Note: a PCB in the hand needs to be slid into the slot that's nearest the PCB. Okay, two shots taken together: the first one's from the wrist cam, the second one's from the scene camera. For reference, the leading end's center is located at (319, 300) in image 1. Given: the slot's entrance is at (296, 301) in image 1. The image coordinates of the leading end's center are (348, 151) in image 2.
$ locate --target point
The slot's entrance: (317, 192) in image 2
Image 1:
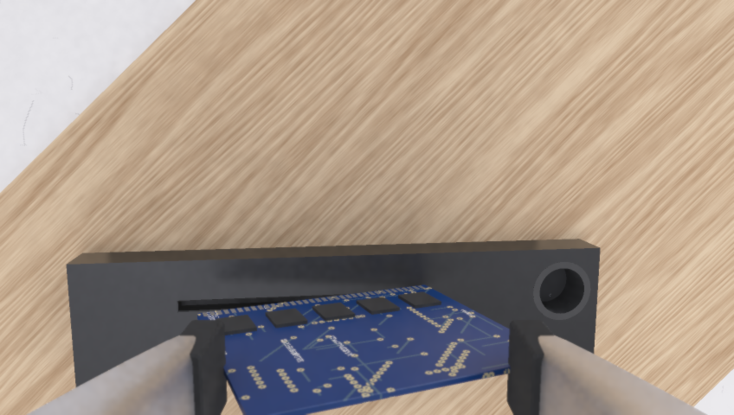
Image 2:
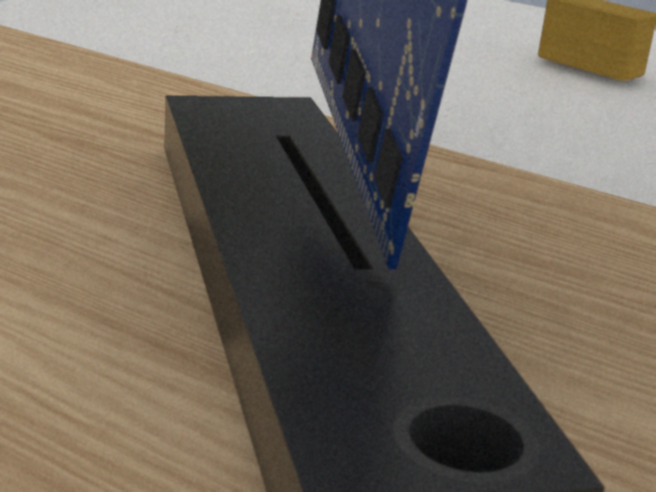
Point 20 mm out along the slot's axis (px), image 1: (297, 322)
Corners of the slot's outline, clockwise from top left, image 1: (177, 301), (409, 292), (409, 301), (178, 311)
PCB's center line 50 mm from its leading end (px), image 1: (387, 358)
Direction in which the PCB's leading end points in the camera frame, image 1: [-0.40, -0.14, 0.91]
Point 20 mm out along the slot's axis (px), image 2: (325, 105)
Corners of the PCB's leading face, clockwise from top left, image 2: (311, 63), (318, 63), (394, 264), (386, 264)
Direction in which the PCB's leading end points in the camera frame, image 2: [-0.15, 0.76, 0.64]
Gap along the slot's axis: 12 mm
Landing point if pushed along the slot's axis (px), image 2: (343, 204)
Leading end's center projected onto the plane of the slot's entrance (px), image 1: (317, 289)
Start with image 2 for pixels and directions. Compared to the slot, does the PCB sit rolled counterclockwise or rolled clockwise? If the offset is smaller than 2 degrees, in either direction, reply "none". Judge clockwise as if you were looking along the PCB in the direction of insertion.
none
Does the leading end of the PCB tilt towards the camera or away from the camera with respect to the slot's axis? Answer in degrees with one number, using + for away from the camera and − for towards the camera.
+15
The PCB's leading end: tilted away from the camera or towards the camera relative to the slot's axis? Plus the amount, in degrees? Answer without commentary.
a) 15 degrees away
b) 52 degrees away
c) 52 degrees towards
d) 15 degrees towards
a
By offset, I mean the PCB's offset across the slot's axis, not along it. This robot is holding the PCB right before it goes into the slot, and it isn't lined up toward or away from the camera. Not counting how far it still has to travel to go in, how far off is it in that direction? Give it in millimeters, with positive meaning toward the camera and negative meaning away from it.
+6 mm
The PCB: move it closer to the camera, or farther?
Farther
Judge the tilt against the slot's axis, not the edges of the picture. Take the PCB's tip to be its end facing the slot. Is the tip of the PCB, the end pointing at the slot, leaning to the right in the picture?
No
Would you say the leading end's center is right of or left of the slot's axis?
Right
